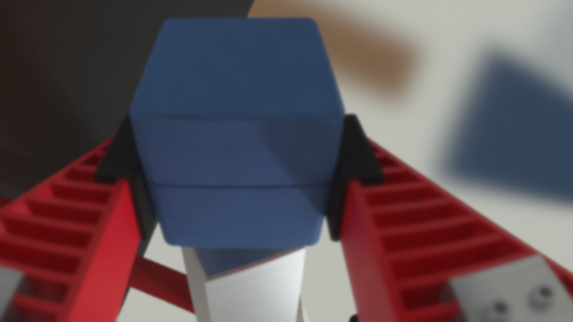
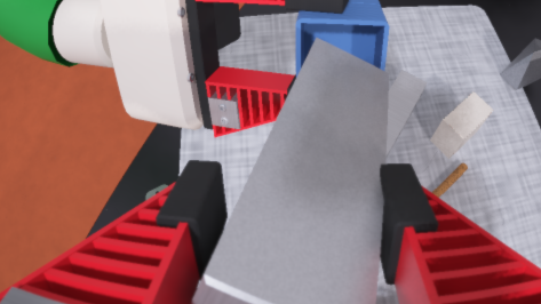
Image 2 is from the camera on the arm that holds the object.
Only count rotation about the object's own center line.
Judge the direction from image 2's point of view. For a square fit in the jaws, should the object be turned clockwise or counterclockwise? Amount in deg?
23° counterclockwise
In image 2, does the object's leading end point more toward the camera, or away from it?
away
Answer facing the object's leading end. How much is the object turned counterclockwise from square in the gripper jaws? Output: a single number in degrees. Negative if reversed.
23
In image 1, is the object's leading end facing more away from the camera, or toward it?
toward
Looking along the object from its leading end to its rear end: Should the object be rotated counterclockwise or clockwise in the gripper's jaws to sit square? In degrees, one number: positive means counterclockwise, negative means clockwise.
-23
